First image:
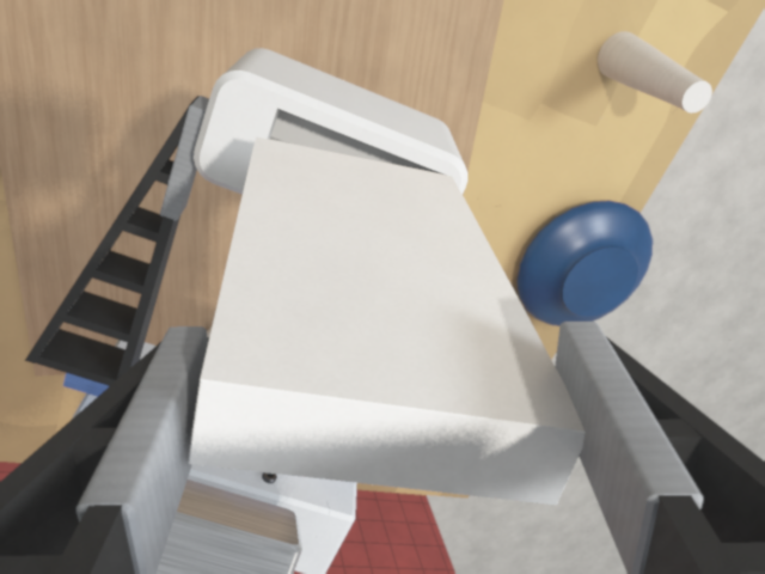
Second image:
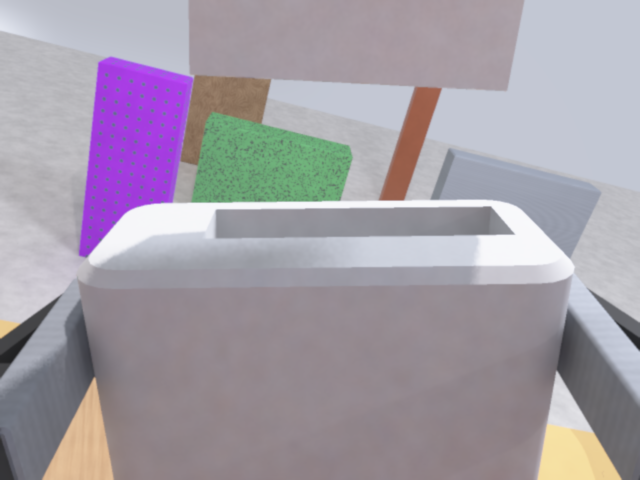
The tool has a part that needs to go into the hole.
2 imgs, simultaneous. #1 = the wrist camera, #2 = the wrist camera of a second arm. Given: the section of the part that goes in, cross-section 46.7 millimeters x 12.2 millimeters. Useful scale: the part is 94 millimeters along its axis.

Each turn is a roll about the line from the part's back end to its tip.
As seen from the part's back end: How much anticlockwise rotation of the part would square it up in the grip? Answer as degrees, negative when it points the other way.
14
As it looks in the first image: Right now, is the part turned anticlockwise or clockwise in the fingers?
Clockwise
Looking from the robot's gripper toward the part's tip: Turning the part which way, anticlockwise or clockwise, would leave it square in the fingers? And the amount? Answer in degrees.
Anticlockwise, 14°
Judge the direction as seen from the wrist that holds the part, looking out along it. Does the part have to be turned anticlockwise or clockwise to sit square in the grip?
Anticlockwise
